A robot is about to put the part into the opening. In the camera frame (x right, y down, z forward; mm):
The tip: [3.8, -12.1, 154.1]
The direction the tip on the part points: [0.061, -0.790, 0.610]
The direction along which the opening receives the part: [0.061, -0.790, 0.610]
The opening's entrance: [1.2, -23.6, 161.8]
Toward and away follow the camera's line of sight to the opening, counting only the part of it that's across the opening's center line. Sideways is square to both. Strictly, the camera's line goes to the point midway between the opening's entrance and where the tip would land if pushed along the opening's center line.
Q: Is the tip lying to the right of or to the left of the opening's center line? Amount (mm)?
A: 3.4 mm right

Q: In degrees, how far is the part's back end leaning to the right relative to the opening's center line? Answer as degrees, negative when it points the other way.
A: 0

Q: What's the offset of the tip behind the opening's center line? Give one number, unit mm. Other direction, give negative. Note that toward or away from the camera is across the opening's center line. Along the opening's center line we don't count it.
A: 0.8
